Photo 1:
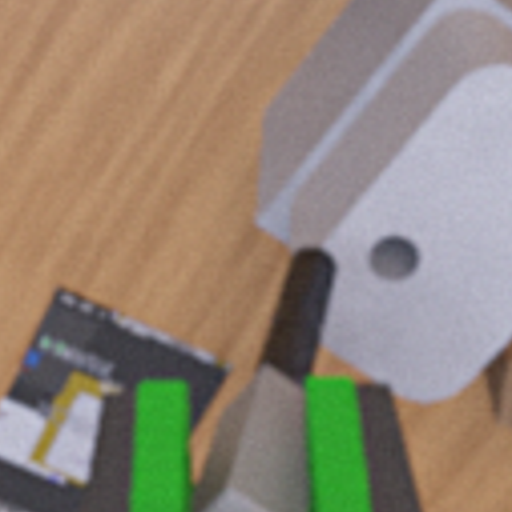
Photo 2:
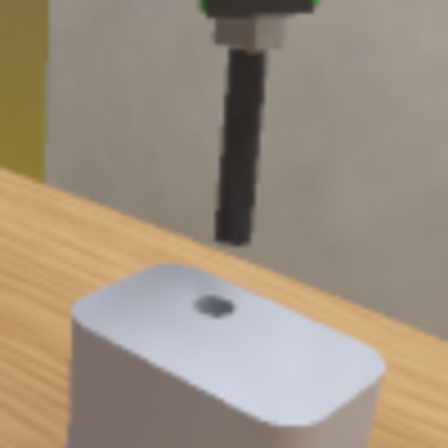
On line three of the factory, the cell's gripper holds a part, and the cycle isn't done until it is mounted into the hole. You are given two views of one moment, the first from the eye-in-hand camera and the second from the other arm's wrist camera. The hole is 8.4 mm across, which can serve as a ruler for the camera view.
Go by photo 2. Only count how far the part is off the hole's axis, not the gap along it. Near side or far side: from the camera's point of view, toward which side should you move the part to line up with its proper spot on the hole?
Near side

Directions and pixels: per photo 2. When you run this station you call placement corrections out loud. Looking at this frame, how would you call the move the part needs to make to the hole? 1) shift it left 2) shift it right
1

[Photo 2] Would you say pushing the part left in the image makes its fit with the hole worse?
No

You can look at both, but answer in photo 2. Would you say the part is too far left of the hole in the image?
No

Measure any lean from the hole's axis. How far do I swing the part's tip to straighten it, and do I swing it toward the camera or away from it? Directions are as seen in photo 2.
7.6°, away from the camera

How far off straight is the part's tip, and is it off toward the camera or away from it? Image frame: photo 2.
7.6°, toward the camera
